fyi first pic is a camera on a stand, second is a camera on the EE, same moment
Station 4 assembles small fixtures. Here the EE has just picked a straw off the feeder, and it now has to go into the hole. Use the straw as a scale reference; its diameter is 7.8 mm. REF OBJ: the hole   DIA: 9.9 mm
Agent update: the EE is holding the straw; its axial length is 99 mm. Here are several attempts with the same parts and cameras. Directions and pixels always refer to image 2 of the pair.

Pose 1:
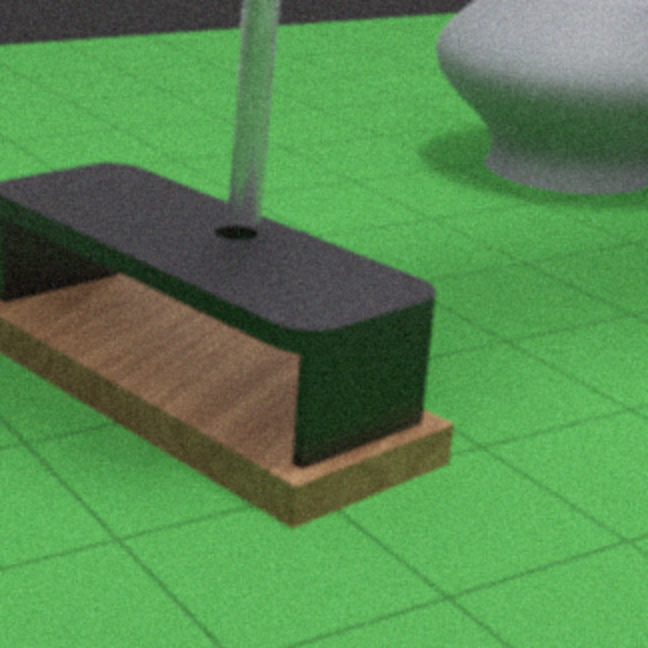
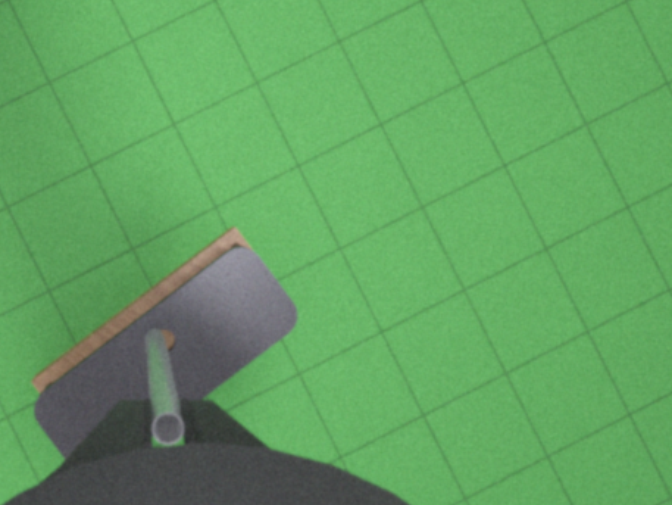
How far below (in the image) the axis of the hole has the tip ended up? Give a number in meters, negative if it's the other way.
-0.002

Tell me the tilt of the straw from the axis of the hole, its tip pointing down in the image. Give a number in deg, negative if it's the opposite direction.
1

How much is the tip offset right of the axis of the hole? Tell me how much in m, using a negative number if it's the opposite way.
-0.003

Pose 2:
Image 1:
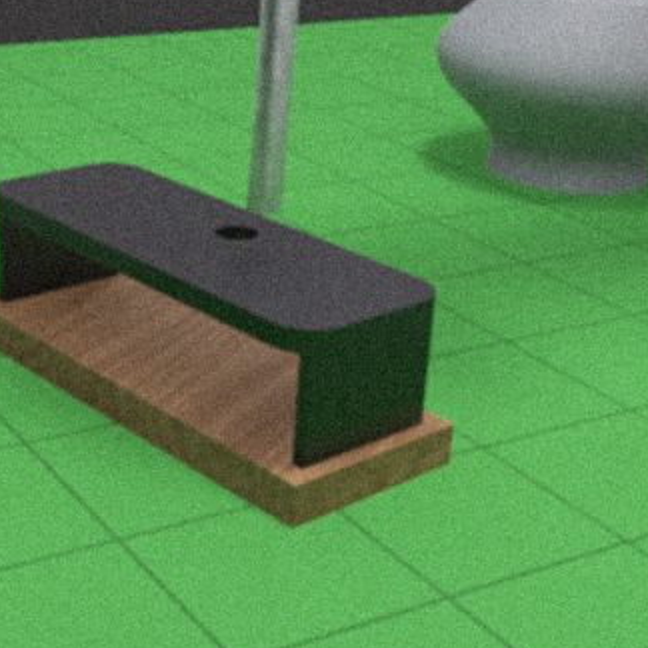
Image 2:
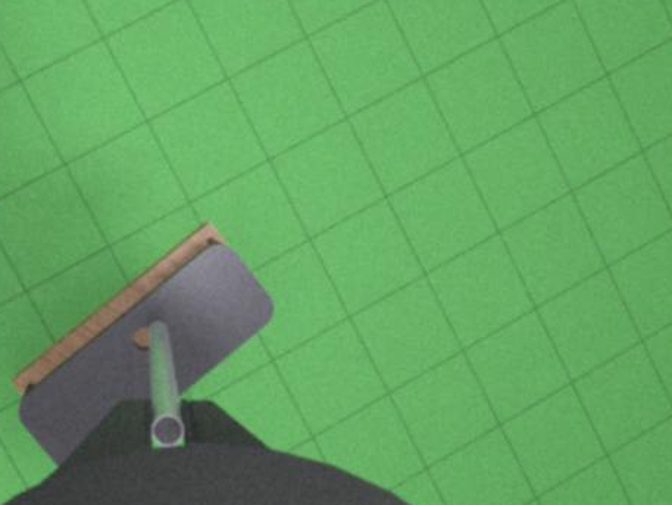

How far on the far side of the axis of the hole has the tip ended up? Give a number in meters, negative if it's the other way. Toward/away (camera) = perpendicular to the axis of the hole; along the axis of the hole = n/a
-0.004

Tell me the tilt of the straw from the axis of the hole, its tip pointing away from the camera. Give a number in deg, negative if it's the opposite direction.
3

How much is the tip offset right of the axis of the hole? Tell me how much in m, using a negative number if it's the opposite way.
0.006

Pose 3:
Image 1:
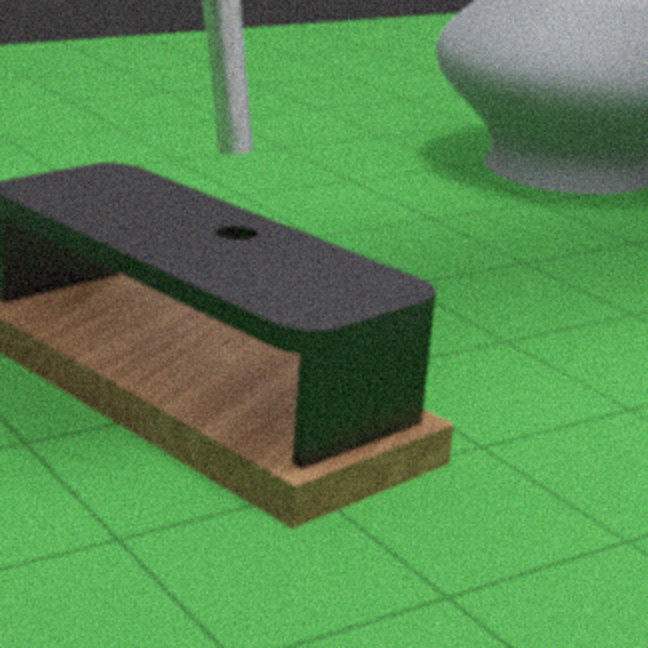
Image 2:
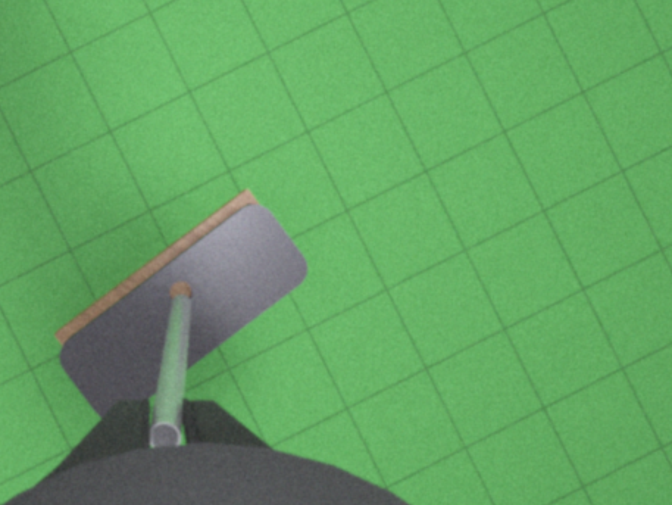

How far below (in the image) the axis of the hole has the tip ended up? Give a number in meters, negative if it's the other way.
0.001

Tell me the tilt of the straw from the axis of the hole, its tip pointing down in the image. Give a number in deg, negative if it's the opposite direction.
-8

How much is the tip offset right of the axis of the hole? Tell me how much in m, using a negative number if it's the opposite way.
-0.001

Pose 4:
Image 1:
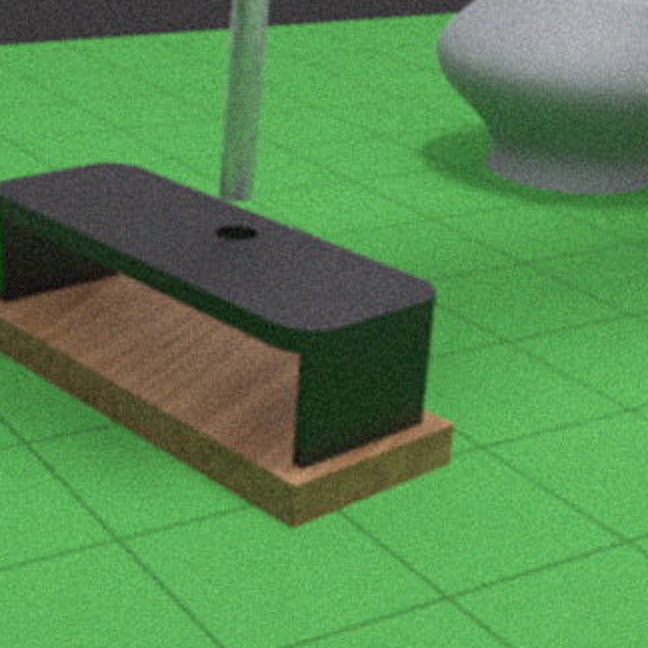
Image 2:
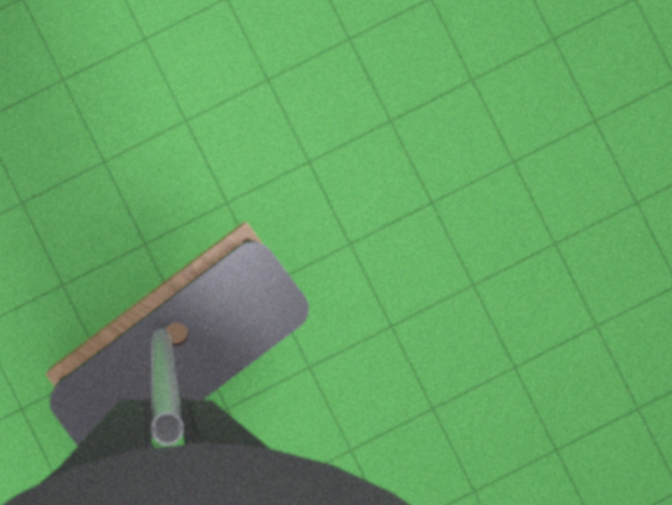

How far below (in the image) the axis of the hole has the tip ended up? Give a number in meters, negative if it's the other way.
0.000

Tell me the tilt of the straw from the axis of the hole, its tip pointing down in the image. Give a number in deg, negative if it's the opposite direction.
2

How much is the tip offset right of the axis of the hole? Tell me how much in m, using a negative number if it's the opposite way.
-0.007
